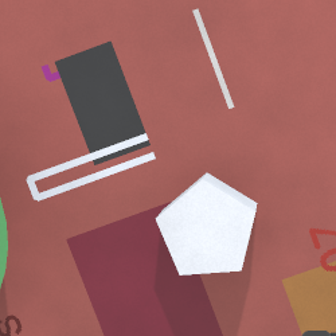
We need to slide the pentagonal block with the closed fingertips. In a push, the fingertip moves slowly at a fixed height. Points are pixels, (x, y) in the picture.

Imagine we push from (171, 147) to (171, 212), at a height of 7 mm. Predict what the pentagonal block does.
It slides, and turns counterclockwise by about 25° (seen from above).
